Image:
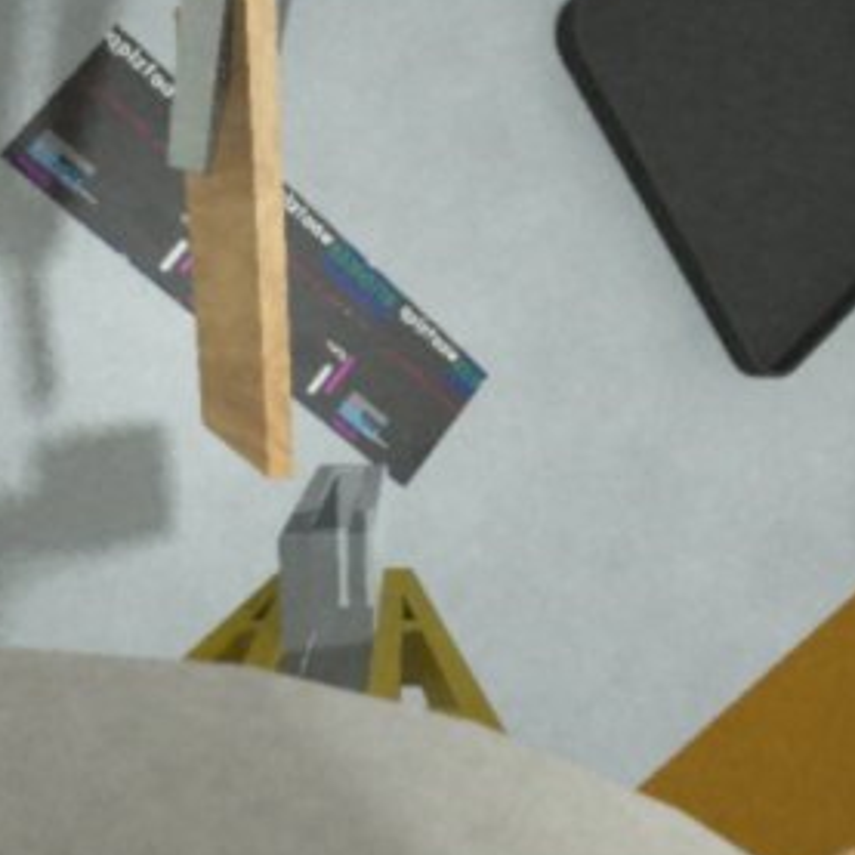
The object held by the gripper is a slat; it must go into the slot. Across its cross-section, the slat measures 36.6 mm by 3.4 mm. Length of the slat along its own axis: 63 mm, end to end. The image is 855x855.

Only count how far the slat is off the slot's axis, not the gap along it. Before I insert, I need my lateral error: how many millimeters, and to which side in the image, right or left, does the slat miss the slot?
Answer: 14.5 mm, left
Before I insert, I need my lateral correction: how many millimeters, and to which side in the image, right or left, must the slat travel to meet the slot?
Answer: 14.5 mm, right
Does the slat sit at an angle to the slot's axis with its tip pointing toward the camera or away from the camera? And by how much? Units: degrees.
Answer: away, 4°
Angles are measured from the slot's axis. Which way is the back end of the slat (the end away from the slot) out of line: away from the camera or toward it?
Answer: Toward it
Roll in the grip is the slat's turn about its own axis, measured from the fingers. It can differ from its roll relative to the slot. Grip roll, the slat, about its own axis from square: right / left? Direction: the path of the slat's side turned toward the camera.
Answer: right
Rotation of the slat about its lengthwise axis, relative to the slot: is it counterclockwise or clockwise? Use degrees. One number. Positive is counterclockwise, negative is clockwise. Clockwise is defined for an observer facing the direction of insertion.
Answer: 27
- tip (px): (242, 448)
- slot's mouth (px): (341, 493)
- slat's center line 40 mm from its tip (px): (227, 167)
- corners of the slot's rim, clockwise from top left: (337, 467), (365, 467), (346, 526), (310, 526)
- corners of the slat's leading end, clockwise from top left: (201, 425), (222, 423), (294, 477), (269, 481)
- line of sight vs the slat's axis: 76°
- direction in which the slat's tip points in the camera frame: [0.00, 0.97, 0.25]
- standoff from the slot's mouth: 7.5 mm
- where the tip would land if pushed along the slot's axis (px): (244, 497)
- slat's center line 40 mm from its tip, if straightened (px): (232, 168)
